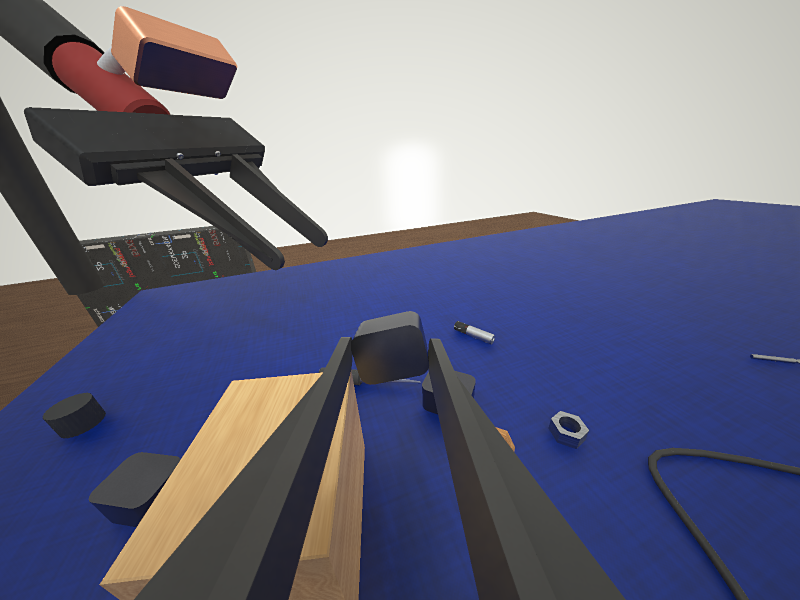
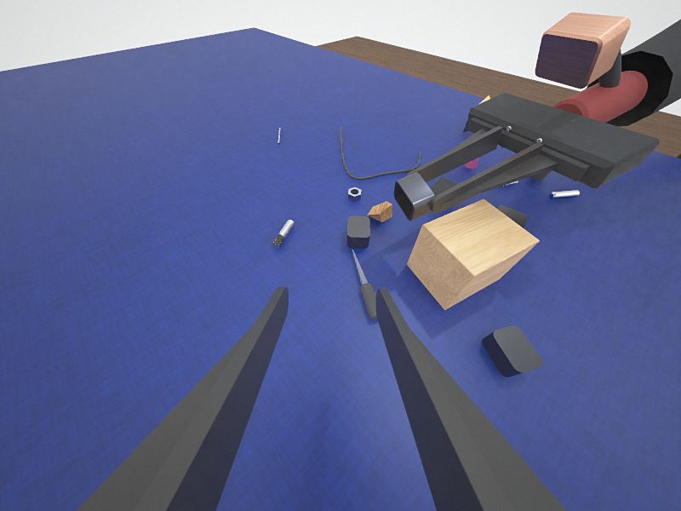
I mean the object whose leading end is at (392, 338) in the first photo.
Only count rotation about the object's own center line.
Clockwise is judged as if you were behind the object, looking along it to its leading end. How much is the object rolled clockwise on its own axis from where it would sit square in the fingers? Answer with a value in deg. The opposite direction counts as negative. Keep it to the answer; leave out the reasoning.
-16
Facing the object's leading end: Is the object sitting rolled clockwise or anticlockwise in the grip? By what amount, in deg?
16 deg clockwise
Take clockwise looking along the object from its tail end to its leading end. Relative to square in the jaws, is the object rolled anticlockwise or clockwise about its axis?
Anticlockwise
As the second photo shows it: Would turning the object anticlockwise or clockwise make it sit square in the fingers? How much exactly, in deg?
16 deg anticlockwise
